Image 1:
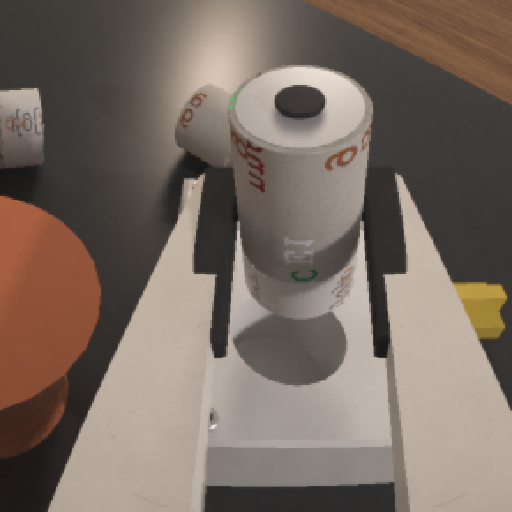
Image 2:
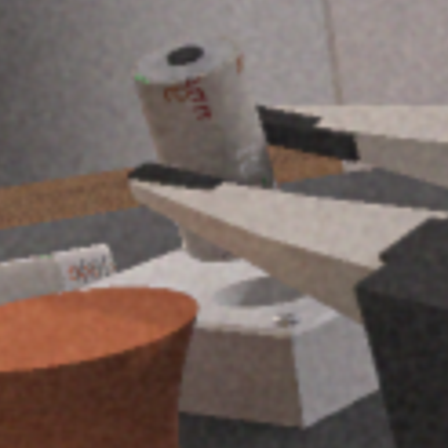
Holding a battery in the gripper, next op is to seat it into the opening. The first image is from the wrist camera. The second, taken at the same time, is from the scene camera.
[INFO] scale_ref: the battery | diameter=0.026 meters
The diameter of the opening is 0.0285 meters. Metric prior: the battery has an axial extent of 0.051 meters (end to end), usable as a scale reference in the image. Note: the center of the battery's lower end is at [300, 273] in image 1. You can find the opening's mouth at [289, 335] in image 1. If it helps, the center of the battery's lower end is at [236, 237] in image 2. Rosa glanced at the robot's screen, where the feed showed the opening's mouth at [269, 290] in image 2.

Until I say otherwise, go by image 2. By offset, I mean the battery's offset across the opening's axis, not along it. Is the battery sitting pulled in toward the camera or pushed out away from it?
Pushed out away from the camera, 6 mm.

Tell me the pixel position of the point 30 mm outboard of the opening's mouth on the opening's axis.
[252, 174]

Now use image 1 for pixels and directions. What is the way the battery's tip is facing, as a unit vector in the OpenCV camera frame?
[0.00, 0.75, 0.66]

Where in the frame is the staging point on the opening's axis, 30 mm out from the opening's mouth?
[321, 251]

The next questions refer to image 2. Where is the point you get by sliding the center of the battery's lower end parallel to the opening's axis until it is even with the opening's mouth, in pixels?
[244, 287]

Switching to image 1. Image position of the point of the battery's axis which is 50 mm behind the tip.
[300, 104]

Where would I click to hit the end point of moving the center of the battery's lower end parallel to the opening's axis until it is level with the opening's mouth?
[287, 307]

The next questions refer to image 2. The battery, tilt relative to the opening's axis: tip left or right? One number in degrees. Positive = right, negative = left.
7

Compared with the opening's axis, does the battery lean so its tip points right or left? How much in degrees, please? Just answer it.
right, 7 deg

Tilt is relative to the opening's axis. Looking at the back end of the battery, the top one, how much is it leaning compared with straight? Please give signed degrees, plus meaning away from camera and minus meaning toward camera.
-13°

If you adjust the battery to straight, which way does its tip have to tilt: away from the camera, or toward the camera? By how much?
Toward the camera, 13 degrees

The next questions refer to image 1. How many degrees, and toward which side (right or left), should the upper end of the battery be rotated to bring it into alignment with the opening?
11° to the right

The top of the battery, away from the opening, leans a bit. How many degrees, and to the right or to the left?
11° to the left
